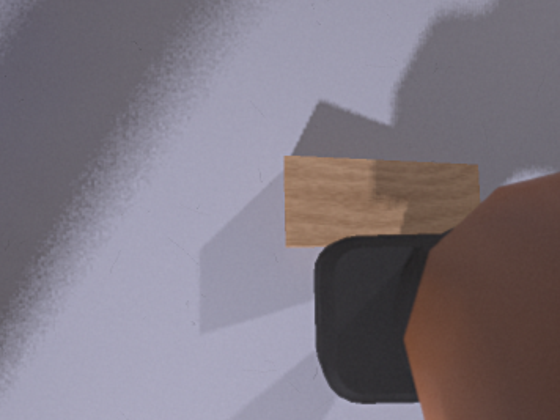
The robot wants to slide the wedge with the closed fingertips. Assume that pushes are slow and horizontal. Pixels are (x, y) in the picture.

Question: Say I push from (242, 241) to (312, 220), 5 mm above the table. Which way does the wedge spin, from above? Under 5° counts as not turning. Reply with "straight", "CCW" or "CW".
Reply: straight
